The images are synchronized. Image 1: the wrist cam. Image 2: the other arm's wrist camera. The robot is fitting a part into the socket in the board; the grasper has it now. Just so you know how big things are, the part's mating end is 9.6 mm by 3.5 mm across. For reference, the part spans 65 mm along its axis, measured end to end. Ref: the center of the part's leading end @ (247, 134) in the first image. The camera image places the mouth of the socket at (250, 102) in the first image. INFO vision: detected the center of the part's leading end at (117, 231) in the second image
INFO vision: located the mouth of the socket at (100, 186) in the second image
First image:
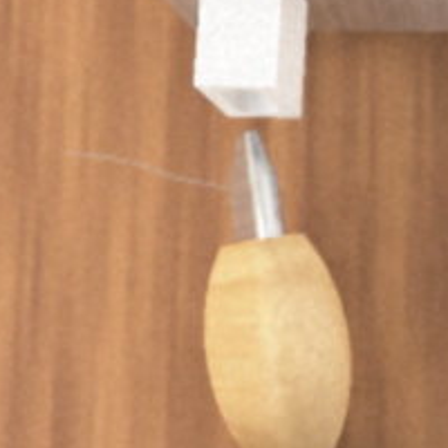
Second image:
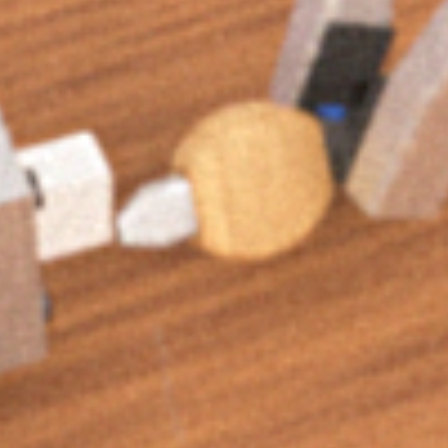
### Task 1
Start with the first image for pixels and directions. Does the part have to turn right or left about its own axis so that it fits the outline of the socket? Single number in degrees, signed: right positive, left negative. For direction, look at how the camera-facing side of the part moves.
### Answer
-32
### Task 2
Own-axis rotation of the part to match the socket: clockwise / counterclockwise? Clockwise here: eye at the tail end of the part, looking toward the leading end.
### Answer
Counterclockwise
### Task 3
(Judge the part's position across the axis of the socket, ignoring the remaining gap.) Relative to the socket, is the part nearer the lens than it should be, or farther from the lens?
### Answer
Farther
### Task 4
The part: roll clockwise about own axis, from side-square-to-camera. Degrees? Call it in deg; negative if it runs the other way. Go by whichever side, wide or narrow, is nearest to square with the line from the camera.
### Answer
+21
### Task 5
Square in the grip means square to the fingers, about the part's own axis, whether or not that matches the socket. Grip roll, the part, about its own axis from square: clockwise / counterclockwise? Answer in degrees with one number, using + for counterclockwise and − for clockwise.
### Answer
-22
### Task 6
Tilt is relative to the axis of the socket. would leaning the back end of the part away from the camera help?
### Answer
no
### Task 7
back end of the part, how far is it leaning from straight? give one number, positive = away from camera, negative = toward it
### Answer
+3°
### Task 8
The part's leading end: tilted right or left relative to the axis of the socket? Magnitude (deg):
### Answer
Left, 11 deg
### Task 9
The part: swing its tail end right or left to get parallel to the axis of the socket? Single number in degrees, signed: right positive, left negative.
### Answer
-11
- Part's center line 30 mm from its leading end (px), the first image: (281, 406)
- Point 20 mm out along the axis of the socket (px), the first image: (238, 295)
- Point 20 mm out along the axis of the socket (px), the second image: (229, 149)
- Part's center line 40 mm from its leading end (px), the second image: (340, 147)
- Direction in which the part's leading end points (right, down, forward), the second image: [-0.86, 0.29, -0.42]
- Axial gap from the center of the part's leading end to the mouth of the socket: 1.7 mm
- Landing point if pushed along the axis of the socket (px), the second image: (106, 235)
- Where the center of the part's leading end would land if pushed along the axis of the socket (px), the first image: (248, 118)
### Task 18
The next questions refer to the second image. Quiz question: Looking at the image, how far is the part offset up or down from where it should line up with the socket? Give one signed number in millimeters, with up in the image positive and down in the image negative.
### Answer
-6.9 mm
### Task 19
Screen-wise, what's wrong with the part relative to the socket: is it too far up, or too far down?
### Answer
It's too far down on the screen.
